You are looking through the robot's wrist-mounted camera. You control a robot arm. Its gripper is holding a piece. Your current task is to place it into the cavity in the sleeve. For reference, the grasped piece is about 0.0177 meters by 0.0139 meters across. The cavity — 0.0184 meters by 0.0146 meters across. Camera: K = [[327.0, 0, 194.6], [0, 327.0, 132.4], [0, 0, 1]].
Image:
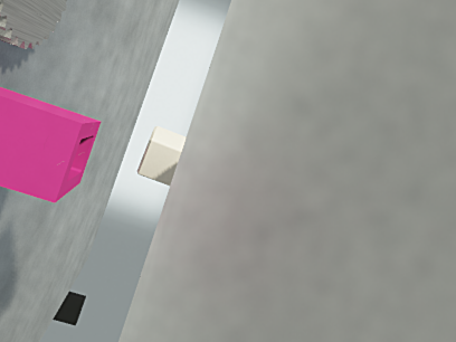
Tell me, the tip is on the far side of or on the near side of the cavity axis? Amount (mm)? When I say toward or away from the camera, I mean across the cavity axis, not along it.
Far side, 1.6 mm
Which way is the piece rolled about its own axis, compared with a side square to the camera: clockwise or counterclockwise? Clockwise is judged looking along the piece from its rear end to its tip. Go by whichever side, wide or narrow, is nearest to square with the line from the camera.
Counterclockwise
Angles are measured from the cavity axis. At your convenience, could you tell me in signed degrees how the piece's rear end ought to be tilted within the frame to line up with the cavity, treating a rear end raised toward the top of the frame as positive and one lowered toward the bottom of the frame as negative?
+2.2°
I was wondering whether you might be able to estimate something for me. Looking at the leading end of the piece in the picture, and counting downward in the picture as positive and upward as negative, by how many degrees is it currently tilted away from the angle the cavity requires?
-2.2°
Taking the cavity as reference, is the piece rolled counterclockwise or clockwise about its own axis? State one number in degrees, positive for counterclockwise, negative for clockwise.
+13.8
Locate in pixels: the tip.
(146, 148)
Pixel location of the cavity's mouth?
(81, 157)
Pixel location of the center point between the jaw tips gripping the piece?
(206, 164)
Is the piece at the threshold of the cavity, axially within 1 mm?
No
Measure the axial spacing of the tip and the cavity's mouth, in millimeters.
20.0 mm
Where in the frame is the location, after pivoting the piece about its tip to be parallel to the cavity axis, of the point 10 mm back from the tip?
(172, 156)
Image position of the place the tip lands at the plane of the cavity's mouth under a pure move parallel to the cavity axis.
(92, 129)
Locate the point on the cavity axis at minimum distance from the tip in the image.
(136, 175)
